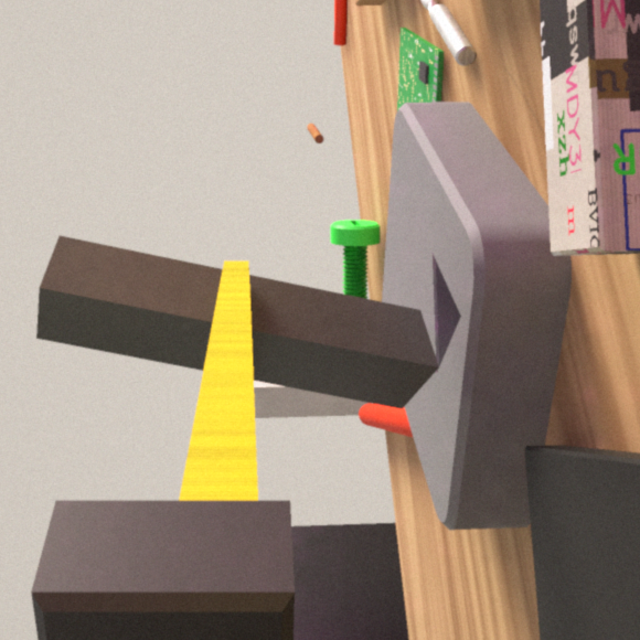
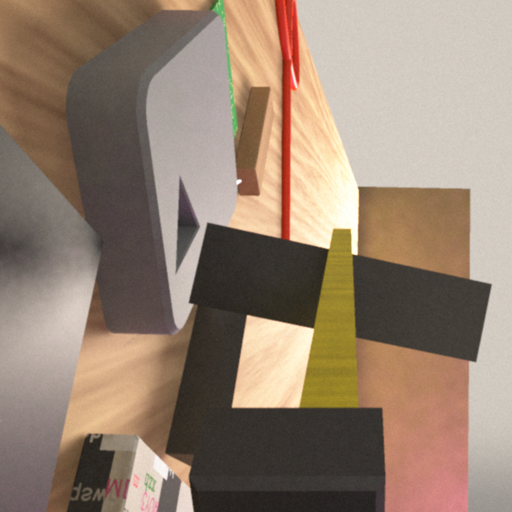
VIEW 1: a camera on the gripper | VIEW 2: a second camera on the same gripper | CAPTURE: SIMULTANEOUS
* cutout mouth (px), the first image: [442, 313]
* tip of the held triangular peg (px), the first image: [420, 361]
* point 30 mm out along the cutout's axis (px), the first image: [296, 317]
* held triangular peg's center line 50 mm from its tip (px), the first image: [157, 309]
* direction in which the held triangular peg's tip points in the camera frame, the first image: [0.97, 0.21, 0.11]
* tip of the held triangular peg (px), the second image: [200, 261]
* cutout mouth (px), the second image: [185, 225]
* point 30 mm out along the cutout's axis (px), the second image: [298, 227]
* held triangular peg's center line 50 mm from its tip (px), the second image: [399, 303]
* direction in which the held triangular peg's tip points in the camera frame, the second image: [-0.97, -0.22, -0.09]
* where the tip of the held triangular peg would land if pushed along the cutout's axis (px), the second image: [167, 260]
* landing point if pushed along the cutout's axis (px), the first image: [463, 360]
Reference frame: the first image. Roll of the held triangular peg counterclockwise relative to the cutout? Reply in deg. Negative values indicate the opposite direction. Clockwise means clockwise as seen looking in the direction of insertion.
0
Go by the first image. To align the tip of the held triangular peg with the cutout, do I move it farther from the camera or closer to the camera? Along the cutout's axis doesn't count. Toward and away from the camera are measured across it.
farther
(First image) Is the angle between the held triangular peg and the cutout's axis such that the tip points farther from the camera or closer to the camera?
farther
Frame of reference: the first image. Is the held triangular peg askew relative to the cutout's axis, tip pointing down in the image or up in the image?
down
